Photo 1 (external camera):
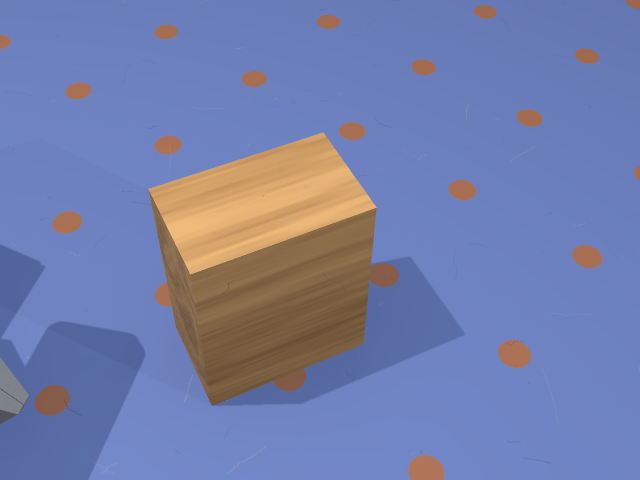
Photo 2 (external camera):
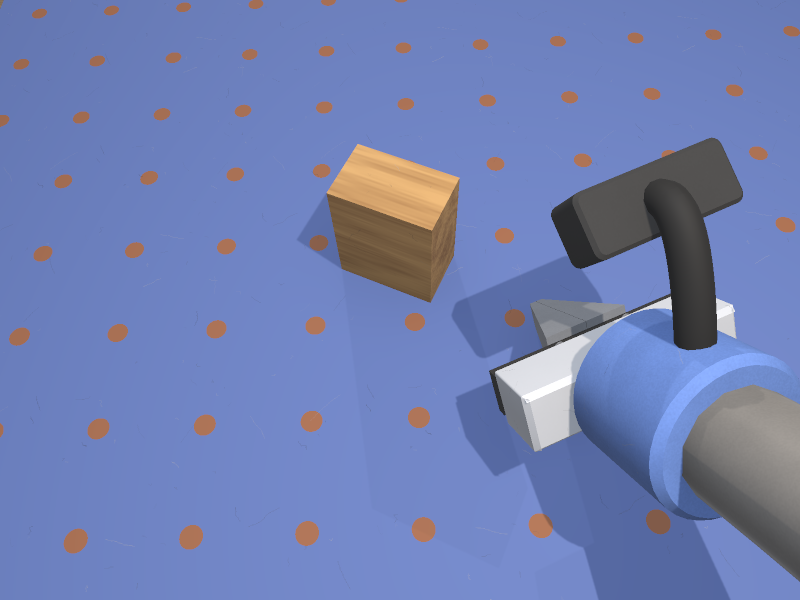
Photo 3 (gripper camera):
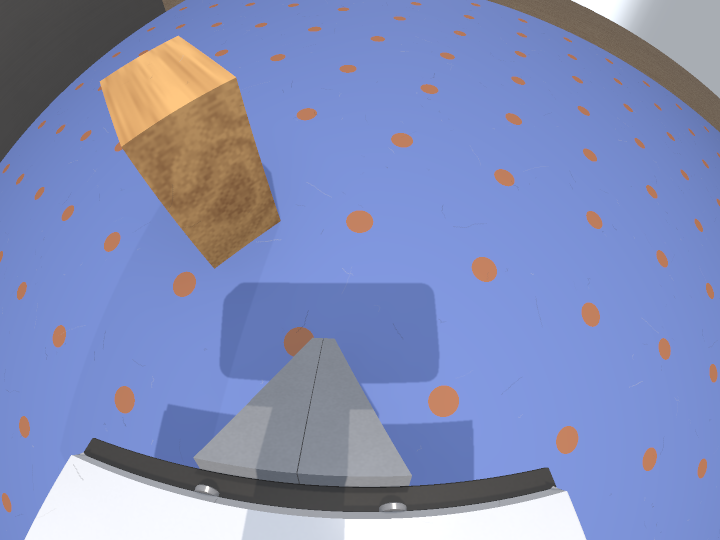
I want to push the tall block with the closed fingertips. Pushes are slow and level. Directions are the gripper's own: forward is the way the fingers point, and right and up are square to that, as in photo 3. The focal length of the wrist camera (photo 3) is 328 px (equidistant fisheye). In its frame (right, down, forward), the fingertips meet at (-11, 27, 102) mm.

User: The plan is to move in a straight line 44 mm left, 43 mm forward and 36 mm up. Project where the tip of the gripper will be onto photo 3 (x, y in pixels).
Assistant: (227, 209)

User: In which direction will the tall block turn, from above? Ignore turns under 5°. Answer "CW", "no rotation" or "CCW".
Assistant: no rotation
